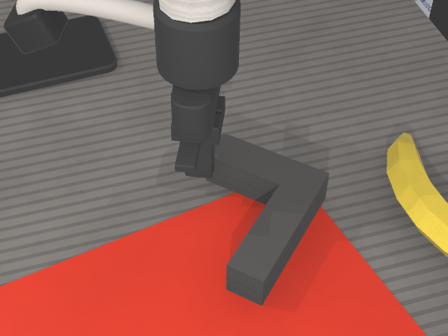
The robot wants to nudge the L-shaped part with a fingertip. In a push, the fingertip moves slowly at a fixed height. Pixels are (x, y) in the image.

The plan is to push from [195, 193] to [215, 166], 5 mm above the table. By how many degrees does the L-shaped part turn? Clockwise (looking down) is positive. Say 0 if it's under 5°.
15

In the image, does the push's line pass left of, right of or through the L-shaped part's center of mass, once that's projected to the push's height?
Left of it
